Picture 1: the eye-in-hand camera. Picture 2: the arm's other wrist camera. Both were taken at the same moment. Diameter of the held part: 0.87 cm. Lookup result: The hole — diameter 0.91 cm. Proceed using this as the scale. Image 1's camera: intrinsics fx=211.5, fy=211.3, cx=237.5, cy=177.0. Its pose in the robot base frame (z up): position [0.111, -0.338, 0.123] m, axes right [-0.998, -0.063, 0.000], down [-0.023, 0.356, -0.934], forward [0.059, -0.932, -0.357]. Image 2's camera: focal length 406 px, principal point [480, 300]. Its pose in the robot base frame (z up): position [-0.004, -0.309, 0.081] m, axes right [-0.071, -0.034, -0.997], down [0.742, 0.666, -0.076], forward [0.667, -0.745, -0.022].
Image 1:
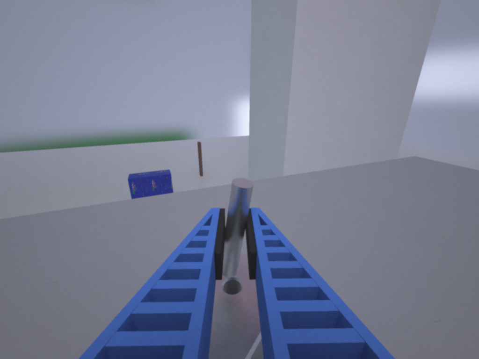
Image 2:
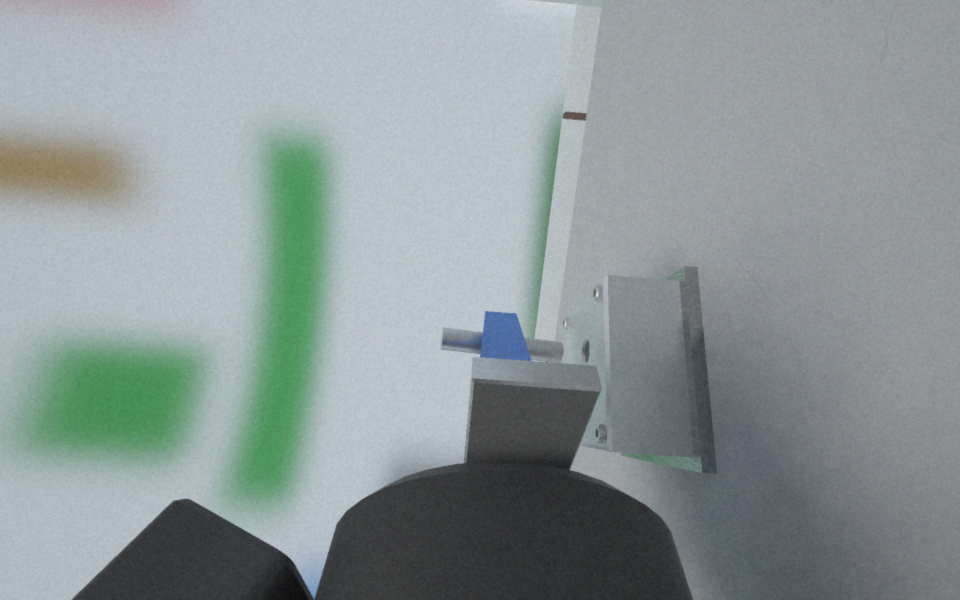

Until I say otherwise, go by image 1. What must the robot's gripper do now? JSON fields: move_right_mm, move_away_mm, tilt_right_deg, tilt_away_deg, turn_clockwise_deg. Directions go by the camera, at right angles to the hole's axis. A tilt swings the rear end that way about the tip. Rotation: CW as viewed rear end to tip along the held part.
{"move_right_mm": 1.8, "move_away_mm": -0.1, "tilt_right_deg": -8, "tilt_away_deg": 5, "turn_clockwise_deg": 0}
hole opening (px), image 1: [232, 285]
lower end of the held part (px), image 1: [228, 269]
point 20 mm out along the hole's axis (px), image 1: [231, 254]
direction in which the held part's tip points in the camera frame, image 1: [-0.14, 0.90, 0.42]
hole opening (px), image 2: [585, 351]
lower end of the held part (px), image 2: [559, 352]
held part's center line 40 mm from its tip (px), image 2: [463, 340]
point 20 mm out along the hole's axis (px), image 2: [536, 347]
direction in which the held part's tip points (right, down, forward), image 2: [0.98, 0.14, 0.17]
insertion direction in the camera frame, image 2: [1.00, 0.08, 0.02]
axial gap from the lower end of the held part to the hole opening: 10.5 mm
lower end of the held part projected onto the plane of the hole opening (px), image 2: [584, 354]
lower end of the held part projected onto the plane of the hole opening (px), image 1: [228, 285]
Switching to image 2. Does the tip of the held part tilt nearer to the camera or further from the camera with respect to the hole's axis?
further
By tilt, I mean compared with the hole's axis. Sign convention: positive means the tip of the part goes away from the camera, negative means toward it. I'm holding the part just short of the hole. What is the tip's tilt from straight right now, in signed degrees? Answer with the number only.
8.6
